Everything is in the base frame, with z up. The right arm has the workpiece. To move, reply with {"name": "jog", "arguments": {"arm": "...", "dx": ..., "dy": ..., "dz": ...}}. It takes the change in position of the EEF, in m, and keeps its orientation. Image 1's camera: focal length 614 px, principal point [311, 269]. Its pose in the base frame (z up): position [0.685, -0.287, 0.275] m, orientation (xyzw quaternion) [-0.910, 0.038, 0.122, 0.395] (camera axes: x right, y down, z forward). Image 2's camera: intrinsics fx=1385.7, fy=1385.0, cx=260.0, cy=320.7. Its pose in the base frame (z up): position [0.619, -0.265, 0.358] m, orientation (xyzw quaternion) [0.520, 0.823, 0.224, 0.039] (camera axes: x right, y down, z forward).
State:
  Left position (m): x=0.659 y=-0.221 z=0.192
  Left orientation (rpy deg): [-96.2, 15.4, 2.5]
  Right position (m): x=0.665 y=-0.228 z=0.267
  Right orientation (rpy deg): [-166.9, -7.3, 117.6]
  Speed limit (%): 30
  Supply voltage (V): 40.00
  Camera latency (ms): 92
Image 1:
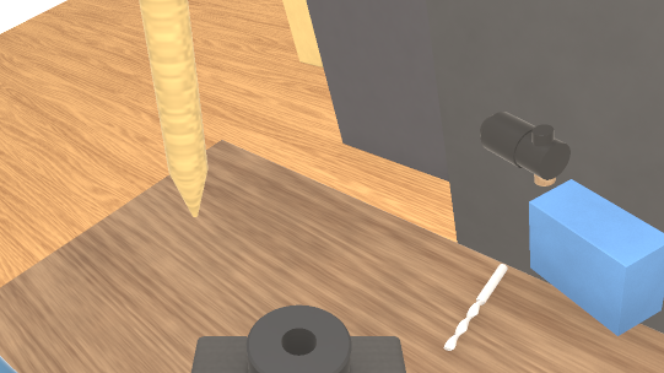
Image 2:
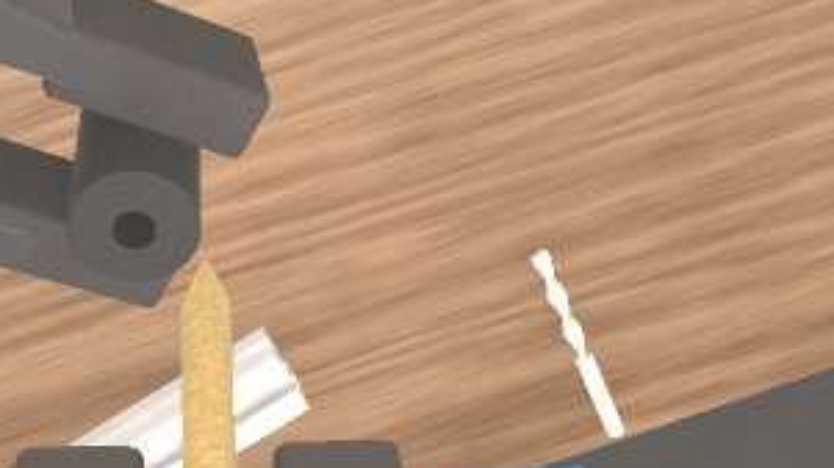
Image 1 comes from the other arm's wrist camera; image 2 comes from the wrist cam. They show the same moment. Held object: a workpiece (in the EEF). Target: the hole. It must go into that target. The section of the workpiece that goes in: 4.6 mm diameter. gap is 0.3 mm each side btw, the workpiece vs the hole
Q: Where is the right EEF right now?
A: x=0.665 y=-0.228 z=0.267
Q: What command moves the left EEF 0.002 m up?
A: {"name": "jog", "arguments": {"arm": "left", "dx": 0.000, "dy": 0.000, "dz": 0.002}}
